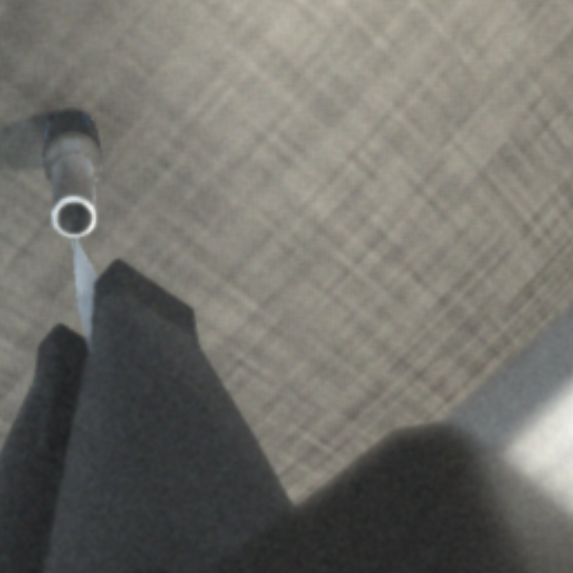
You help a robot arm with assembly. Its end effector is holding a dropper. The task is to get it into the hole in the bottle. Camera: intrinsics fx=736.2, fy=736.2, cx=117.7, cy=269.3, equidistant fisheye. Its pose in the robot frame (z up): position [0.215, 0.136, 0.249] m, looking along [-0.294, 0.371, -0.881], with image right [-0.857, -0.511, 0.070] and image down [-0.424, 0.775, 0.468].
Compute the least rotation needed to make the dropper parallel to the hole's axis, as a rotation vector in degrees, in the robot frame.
[-6, 3, 0]
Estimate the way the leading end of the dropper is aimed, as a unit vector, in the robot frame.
[0.05, 0.10, -0.99]
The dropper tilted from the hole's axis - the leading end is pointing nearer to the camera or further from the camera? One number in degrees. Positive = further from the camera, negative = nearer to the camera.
3.4
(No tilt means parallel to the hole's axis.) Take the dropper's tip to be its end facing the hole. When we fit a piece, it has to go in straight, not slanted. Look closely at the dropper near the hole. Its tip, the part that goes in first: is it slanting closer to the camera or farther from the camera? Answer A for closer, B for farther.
B
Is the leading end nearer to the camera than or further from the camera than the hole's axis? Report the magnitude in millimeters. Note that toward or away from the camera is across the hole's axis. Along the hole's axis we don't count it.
Further, 0.7 mm
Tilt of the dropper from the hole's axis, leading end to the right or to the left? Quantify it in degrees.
Left, 5.7°
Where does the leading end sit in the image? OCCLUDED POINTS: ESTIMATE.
(74, 240)
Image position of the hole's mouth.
(74, 218)
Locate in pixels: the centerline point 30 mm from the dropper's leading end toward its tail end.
(91, 294)
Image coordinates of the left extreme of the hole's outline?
(56, 219)
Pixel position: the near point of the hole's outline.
(73, 201)
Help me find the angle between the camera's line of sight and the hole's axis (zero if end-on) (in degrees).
23.9°
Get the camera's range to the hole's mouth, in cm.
19.1 cm
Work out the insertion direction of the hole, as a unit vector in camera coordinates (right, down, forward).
[-0.07, -0.47, 0.88]
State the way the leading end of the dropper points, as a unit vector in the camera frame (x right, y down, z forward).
[-0.17, -0.41, 0.90]
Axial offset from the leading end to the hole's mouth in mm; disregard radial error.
12.2 mm
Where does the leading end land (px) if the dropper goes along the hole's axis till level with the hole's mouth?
(74, 220)
